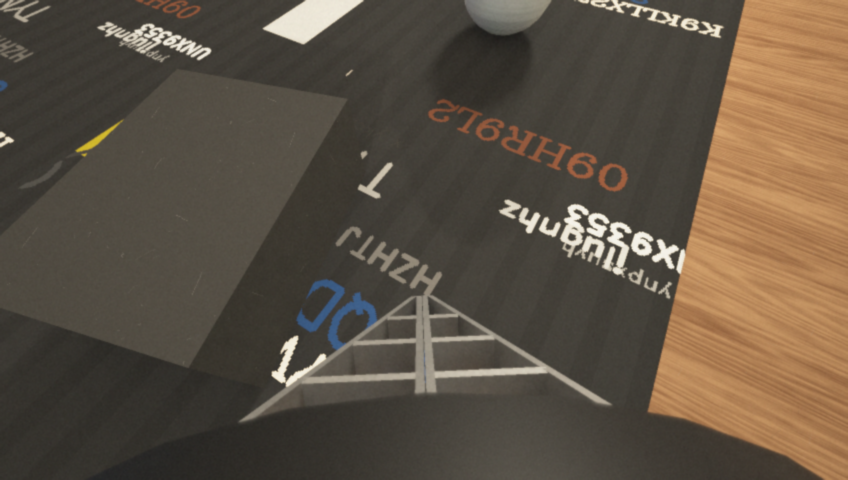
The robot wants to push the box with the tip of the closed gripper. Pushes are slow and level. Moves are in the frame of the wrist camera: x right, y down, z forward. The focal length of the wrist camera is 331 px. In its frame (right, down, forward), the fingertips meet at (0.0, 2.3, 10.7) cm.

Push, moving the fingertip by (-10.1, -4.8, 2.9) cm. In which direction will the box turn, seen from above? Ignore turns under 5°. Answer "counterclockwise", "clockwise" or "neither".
neither
